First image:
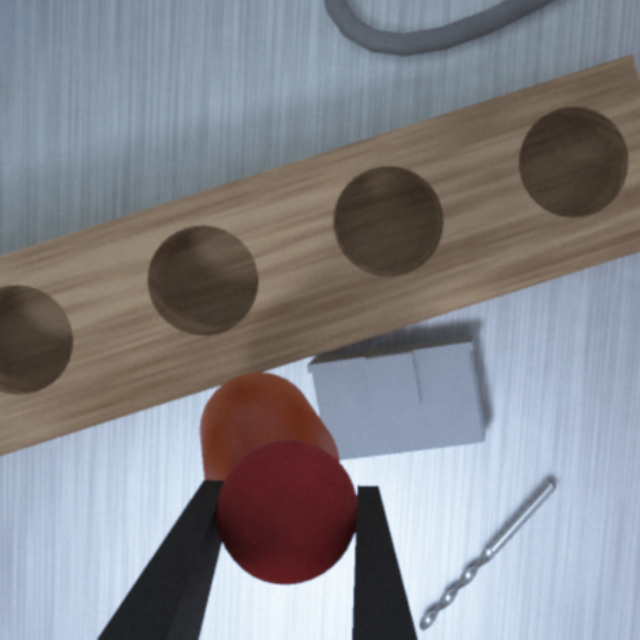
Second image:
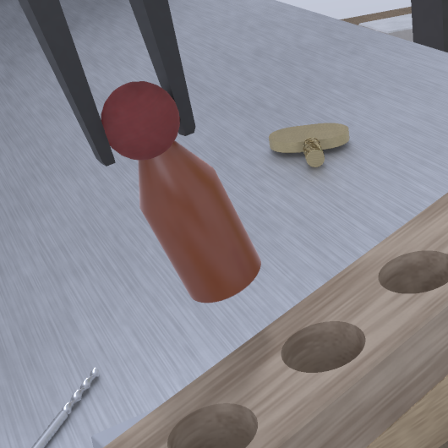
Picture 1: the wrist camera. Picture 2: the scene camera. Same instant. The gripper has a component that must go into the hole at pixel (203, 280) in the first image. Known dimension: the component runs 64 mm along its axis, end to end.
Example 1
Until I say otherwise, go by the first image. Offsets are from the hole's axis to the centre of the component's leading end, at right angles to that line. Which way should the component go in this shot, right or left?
It should go left.
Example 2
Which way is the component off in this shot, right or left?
It's off to the right.
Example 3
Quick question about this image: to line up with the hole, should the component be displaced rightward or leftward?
It should be displaced leftward.
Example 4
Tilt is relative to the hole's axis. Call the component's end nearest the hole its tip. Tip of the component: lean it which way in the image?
Right
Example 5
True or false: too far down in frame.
True
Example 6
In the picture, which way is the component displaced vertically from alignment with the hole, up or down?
Down
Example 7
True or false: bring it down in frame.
False
